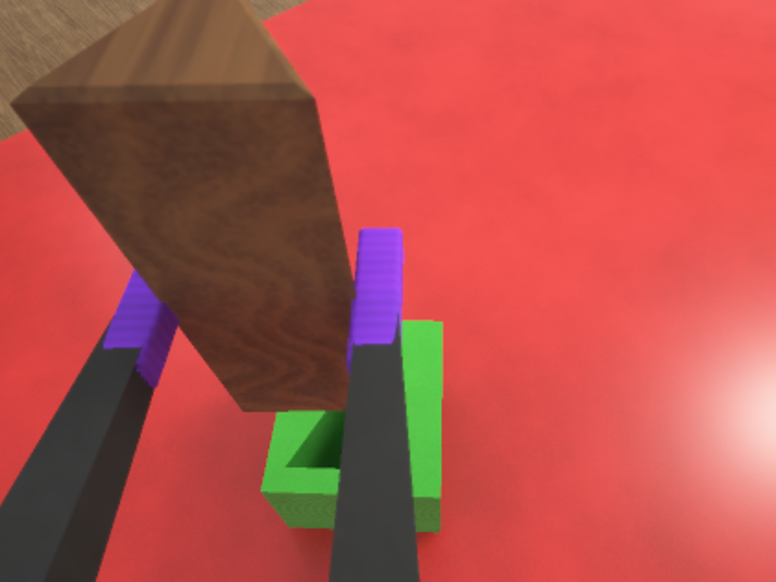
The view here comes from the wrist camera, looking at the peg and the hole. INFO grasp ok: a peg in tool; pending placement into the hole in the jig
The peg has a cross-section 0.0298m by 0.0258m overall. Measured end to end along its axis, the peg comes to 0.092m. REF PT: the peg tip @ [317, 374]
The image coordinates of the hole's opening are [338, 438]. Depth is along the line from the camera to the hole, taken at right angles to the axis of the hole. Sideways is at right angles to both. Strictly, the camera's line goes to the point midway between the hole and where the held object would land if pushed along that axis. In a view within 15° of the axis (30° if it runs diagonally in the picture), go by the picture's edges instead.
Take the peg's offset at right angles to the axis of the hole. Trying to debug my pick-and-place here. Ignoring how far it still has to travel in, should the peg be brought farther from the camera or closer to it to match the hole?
Farther
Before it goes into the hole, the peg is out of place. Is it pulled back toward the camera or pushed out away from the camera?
Pulled back
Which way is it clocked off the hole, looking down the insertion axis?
Counterclockwise
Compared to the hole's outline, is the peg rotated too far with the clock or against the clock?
against
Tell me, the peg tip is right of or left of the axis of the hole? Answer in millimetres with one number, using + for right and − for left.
0.4
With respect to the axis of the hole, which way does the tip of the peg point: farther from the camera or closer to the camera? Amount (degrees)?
farther, 3°
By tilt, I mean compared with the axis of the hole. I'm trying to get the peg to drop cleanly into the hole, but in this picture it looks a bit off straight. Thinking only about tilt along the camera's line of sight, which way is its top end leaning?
Toward the camera
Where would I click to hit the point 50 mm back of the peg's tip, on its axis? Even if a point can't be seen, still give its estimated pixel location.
[268, 254]
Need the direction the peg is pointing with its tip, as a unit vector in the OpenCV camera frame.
[0.02, 0.64, 0.77]
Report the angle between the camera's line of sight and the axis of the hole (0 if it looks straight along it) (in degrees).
20°
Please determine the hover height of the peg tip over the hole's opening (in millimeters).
61.3 mm
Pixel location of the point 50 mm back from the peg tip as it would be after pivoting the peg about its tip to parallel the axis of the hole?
[270, 242]
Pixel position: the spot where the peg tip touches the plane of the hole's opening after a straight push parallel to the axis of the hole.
[347, 460]
